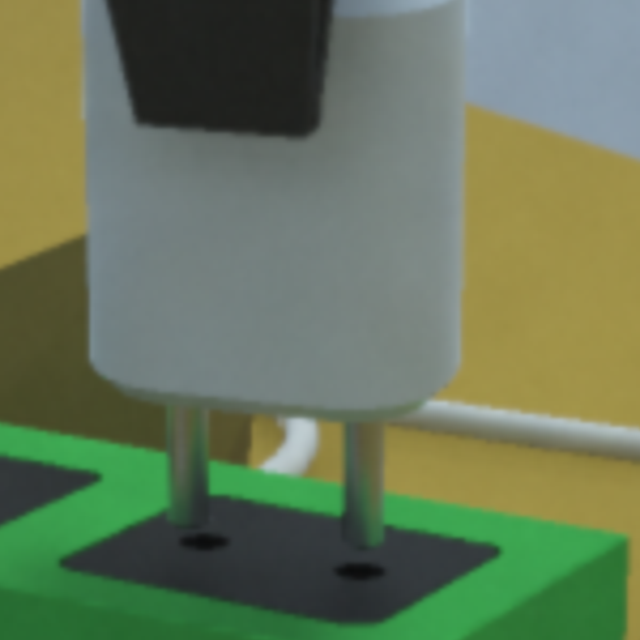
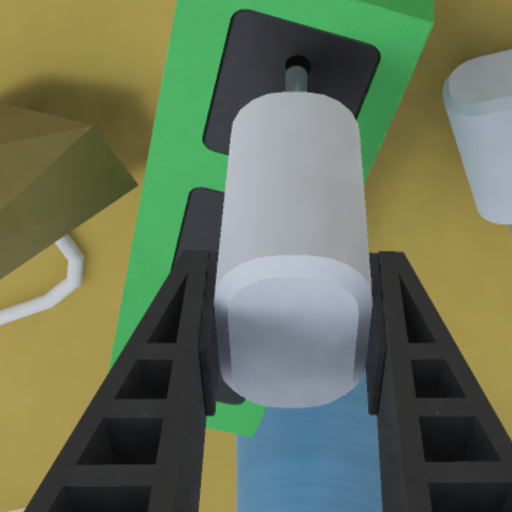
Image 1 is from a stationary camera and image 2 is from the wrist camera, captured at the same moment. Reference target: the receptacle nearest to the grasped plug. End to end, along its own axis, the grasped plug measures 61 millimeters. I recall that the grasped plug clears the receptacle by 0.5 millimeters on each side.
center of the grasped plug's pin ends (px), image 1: [275, 533]
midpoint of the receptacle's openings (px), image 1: [281, 556]
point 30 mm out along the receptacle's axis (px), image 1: [283, 279]
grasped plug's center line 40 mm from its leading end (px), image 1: [274, 165]
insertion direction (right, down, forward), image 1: [0.00, 0.95, 0.30]
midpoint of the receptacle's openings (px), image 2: [287, 101]
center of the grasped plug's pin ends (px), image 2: [296, 110]
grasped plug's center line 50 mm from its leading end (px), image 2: [293, 292]
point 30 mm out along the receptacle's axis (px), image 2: [270, 197]
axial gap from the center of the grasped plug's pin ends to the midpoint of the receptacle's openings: 0.3 cm
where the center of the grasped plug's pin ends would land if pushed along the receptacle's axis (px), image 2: [297, 101]
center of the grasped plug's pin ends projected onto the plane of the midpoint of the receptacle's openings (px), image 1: [275, 562]
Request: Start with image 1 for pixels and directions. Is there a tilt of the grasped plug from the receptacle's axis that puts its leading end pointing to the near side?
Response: no
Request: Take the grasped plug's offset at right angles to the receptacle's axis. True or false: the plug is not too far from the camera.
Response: True
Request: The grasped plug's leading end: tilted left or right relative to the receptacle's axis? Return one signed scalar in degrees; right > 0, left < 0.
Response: 1
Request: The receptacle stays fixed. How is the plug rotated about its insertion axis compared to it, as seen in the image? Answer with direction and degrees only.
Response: counterclockwise 14 degrees
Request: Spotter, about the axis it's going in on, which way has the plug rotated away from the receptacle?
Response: Counterclockwise
